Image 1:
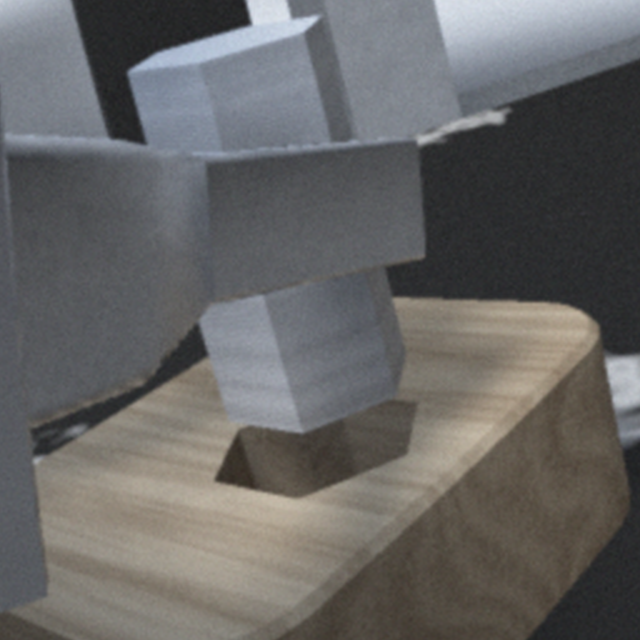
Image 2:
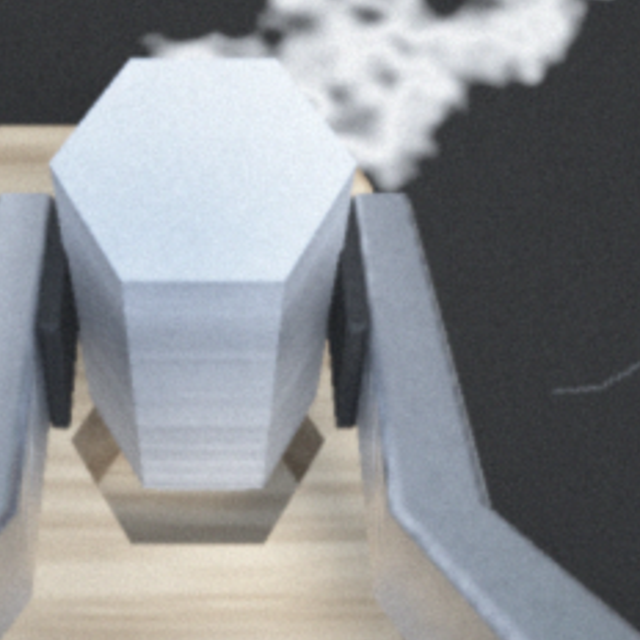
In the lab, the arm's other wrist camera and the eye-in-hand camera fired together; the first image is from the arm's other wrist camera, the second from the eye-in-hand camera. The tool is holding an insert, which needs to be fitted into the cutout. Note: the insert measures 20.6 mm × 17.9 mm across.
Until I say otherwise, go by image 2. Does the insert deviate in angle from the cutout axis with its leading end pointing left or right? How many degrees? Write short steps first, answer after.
Leading end at [203, 397]
30 mm back along its center line: [203, 224]
If it were straight, that would be at [203, 224]
The difference has a component of 0.0 px left
At about 13.97 px/mm, that's 0.0 / 13.97 = 0.0 mm
Its rear end leans asin(0.0 / 30) = 0° that way
Answer: 0 degrees

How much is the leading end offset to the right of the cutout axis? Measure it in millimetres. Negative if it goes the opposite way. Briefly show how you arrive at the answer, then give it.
Leading end at [203, 397], cutout at [197, 441]
Gap along the axis ≈ 5.6 mm
Pushed straight in, it lands at [203, 422]
Its miss has a component of 5.3 px right
Scale that way ≈ 10.63 px/mm
Offset = 5.3 / 10.63 = 0.5 mm
Answer: 0.5

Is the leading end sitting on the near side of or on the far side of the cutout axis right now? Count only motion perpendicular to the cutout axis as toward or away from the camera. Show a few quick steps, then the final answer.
Image 2: leading end at [203, 397], cutout at [197, 441]
Image 1: leading end at [319, 387], cutout at [317, 441]
Let g be the gap along the axis, d the offset away from image 2's camera, and s the offset to the right in image 2
s ≈ 0.5 mm
In image 2 it looks 4.0 mm out along the axis: 0.38 g + 0.92 d = 4.0
In image 1 it looks 5.5 mm out along the axis: 0.9 g + 0.3 d - 0.32 s = 5.5
Solving: g = 5.6 mm, d = 2.0 mm
Answer: Far side
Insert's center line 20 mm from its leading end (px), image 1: [271, 212]
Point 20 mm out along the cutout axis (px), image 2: [197, 347]
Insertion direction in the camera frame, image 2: [0.00, 0.63, 0.78]
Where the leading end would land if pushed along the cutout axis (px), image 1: [332, 433]

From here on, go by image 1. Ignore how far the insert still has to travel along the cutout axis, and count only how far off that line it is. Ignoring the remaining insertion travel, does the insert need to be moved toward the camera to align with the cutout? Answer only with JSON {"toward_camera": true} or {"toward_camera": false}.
{"toward_camera": true}

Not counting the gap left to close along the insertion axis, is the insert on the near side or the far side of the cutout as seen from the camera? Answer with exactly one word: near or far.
far
